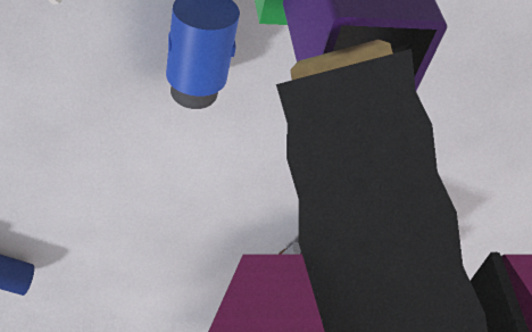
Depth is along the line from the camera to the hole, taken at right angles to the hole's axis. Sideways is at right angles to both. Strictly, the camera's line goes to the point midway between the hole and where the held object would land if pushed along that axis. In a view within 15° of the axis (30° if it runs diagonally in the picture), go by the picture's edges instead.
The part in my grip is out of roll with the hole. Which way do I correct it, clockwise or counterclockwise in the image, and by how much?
Clockwise, by 24°.
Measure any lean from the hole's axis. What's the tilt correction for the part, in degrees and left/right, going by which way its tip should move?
4° left
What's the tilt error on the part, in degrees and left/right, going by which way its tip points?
4° right
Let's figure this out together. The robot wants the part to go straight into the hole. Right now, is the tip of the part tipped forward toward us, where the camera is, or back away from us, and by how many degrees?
Forward toward us, 7 degrees.
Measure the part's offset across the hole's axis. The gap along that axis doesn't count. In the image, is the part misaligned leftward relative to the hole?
Yes
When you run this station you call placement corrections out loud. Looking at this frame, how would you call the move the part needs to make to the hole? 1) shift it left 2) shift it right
2
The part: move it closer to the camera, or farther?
Farther
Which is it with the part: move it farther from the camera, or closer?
Move it farther from the camera, 2.4 mm.
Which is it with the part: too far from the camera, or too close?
Too close to the camera, 2.4 mm.
